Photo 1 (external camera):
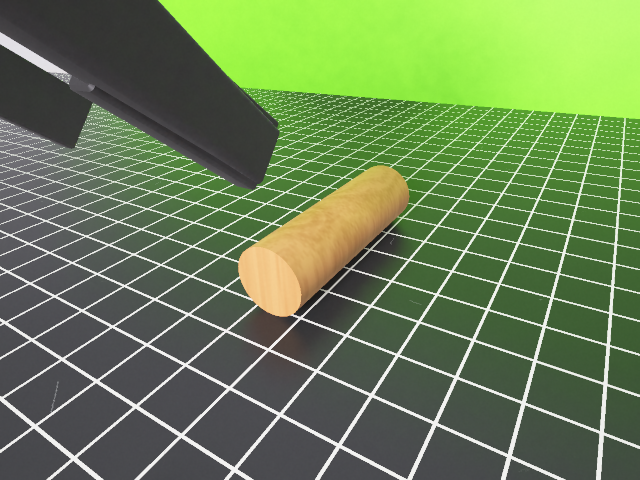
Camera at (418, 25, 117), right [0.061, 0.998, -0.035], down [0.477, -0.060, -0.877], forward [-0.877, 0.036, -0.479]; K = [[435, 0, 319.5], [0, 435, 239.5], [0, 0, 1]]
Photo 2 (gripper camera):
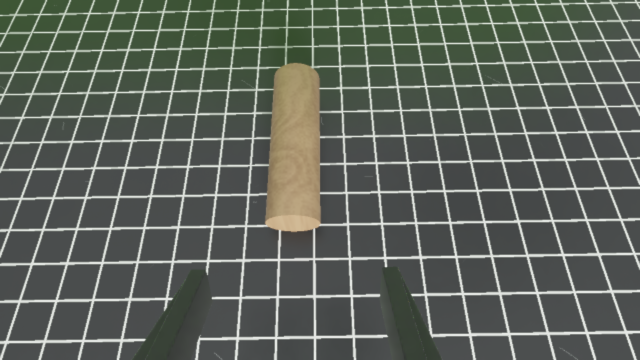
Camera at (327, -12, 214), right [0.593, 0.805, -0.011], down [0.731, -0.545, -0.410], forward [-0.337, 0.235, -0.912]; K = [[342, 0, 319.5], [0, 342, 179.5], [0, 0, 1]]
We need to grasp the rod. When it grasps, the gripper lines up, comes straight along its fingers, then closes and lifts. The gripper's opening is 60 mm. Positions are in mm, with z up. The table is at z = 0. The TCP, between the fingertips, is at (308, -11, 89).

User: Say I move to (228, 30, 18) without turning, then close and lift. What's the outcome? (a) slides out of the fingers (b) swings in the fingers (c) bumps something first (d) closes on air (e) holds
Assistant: e
